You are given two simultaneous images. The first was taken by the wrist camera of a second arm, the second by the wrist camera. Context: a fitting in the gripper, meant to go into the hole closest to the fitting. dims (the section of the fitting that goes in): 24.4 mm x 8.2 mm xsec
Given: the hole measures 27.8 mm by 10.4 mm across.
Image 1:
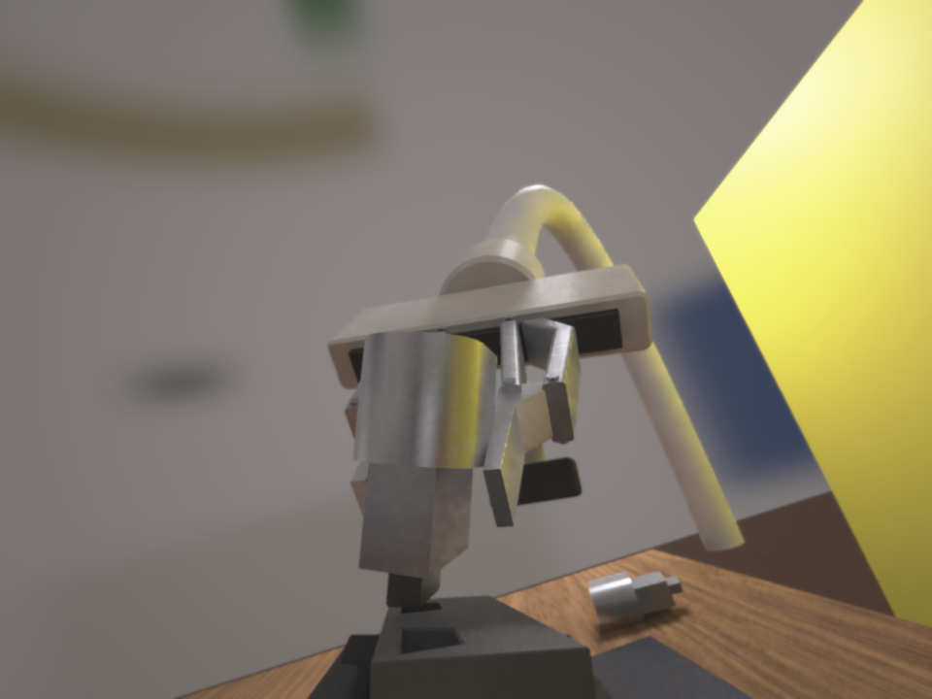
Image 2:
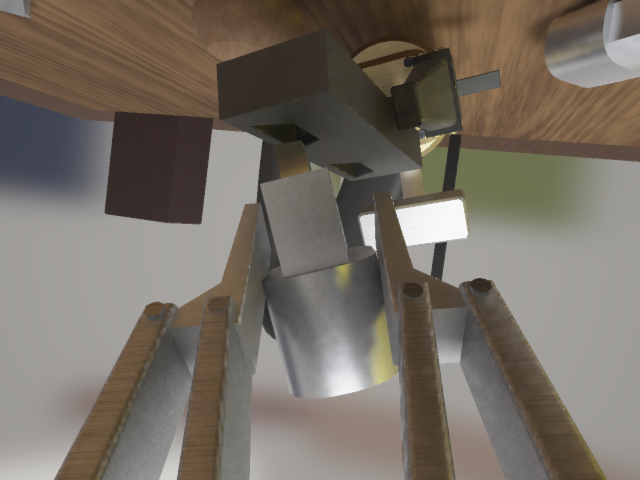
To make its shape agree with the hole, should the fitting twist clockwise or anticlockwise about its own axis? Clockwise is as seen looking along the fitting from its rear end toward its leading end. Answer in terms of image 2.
Anticlockwise
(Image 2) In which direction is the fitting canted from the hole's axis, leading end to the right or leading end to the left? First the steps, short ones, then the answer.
Leading end at (291, 146)
50 mm back along its center line: (329, 300)
If it were straight, that would be at (302, 308)
The difference has a component of 28.2 px to the right
At about 3.23 px/mm, that's 28.2 / 3.23 = 8.7 mm
Its rear end leans asin(8.7 / 50) = 10° that way, so its leading end points to the left
So: Left
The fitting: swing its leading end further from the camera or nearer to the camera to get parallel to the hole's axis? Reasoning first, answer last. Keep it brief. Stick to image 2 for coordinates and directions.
If it were straight, the fitting would be seen about 73° from end-on
It's seen about 82° from end-on
Its rear end leans 82 - 73 = 9° further from the camera, so its leading end points nearer to the camera
So: Further
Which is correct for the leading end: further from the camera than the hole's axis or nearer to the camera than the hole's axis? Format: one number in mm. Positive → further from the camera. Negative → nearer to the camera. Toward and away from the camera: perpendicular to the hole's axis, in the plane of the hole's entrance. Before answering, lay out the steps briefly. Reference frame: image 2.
Image 2: leading end at (291, 146), hole at (291, 135)
Image 1: leading end at (416, 596), hole at (420, 606)
Let g be the gap along the axis, d the offset away from image 2's camera, and s the offset to the right in image 2
s ≈ -0.2 mm
In image 2 it looks 3.4 mm out along the axis: 0.95 g + 0.32 d = 3.4
In image 1 it looks -1.1 mm across the axis (right is positive): -0.44 d + 0.9 s = -1.1
Solving: g = 2.9 mm, d = 2.1 mm
So: 2.1
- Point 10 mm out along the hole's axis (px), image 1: (420, 568)
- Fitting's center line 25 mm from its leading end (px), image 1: (423, 504)
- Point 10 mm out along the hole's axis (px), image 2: (293, 167)
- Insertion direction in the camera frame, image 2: [-0.07, -0.99, 0.10]
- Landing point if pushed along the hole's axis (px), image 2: (290, 137)
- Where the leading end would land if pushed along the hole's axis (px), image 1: (416, 607)
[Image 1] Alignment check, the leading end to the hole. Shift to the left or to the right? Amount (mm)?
1.1 mm right
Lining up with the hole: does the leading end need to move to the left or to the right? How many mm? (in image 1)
1.1 mm right
